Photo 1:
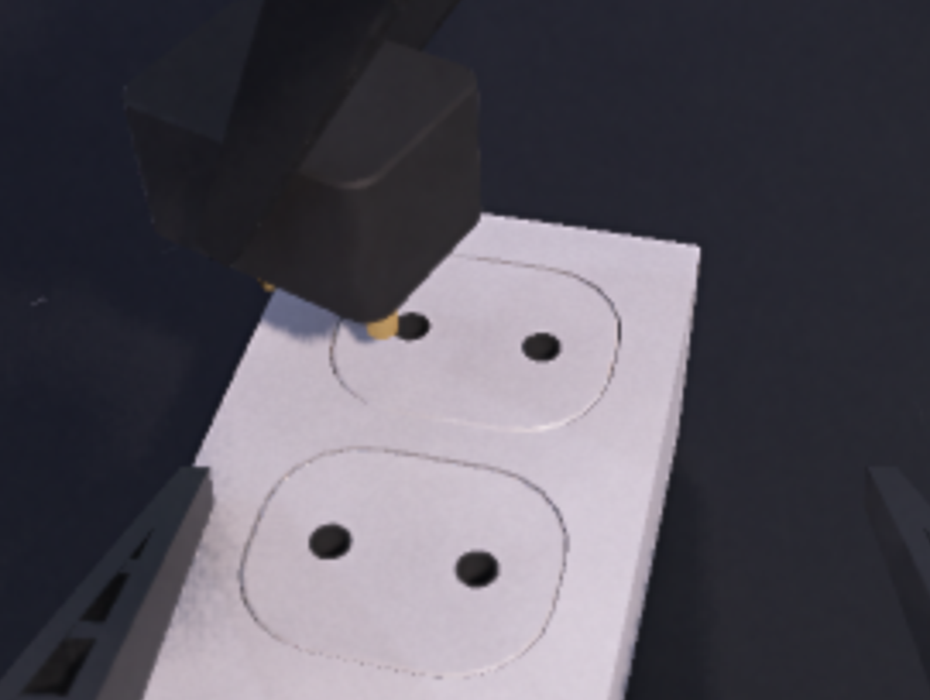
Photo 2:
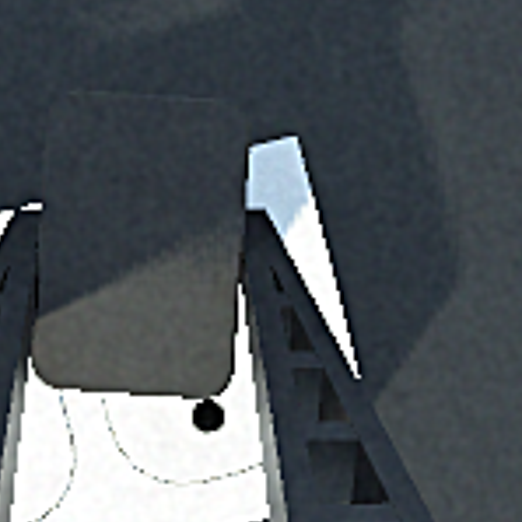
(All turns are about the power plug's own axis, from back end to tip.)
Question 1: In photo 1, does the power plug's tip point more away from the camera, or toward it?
away

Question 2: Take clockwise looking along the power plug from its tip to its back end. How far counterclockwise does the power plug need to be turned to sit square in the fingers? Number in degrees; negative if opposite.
-4

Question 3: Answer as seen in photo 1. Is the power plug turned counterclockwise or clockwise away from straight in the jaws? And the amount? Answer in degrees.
clockwise, 4°

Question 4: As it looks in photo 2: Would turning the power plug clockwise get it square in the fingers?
no

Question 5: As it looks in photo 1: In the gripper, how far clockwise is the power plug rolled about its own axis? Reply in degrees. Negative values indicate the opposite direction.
4
